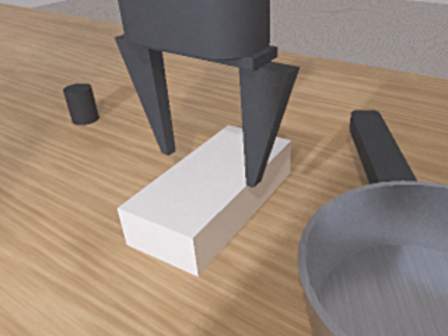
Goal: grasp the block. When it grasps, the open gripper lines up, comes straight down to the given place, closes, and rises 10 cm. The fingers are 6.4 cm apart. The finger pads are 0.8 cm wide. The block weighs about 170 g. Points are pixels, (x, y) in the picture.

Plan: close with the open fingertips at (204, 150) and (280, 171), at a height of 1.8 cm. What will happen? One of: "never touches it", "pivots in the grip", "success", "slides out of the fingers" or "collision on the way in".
success
